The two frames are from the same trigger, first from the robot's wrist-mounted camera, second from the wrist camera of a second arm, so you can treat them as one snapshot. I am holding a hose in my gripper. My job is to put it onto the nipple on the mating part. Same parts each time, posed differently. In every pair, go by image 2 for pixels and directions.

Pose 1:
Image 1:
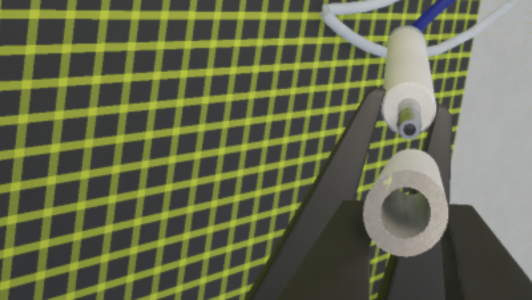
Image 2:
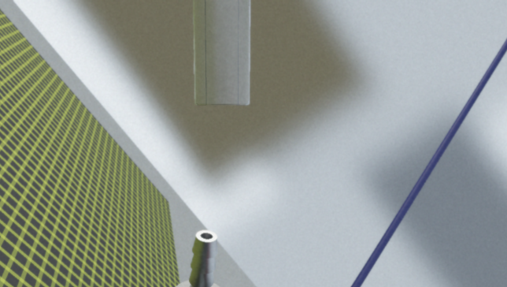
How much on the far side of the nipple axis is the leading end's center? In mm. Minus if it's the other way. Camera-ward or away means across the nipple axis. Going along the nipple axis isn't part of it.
0

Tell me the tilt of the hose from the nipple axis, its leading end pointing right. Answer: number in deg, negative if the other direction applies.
+7.0

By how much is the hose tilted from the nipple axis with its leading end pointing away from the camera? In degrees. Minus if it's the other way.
-14.0

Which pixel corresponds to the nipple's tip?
(206,236)

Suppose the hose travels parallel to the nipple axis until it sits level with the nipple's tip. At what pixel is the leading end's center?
(206,236)

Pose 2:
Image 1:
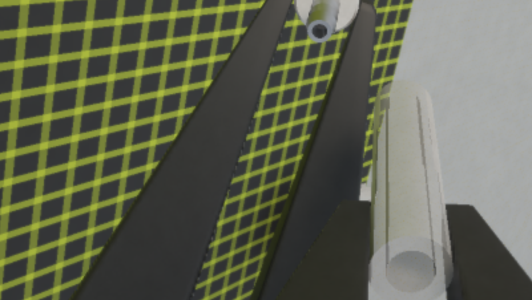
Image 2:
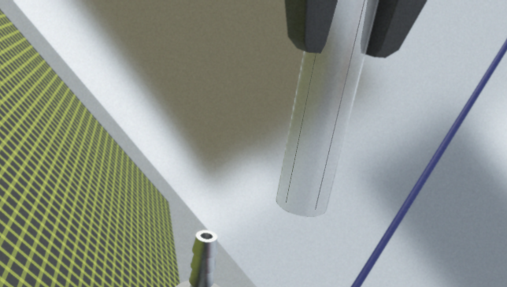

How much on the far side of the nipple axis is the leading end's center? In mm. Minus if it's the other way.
-1

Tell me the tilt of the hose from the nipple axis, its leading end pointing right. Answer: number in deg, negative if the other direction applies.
0.0

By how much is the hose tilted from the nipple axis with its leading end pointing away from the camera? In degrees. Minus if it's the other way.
0.0

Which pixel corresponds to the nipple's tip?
(206,236)

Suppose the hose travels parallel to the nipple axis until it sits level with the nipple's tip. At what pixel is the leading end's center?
(290,252)

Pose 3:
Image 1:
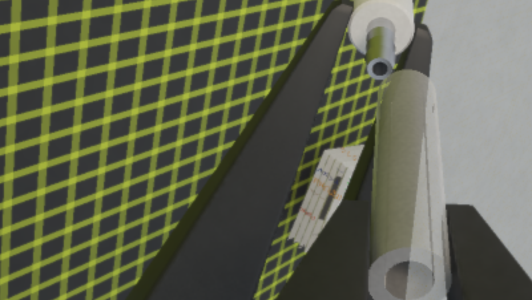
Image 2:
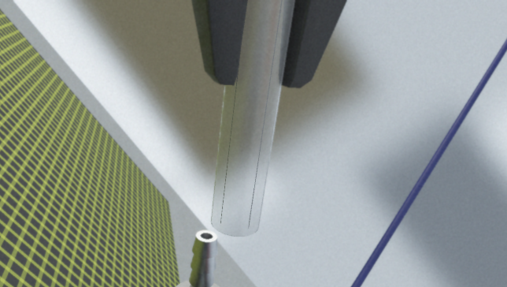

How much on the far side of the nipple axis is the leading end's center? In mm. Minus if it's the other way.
-1

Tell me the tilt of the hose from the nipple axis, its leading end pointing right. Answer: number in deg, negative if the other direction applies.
+0.8

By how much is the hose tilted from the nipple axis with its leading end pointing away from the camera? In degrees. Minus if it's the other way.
-0.2

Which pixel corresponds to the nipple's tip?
(206,236)

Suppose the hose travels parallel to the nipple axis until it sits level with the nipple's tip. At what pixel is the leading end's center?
(232,240)

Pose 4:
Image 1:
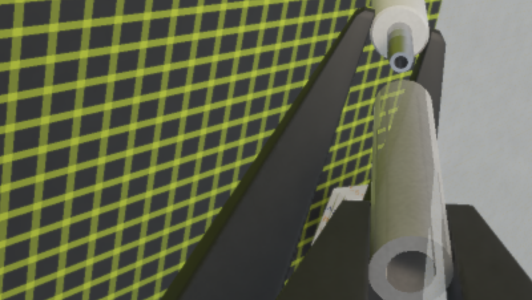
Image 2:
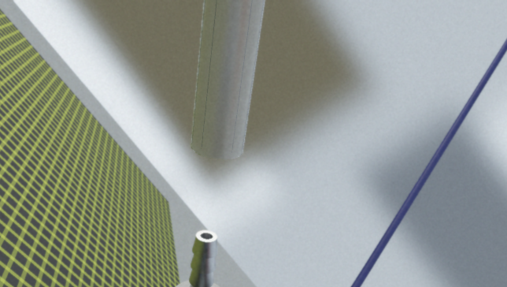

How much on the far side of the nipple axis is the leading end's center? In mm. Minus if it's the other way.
0

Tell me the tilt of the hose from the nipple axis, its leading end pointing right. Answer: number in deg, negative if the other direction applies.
0.0

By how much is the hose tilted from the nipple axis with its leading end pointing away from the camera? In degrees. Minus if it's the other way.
0.0

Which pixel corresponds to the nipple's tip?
(206,236)

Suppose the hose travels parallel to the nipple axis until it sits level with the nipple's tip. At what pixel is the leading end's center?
(206,236)
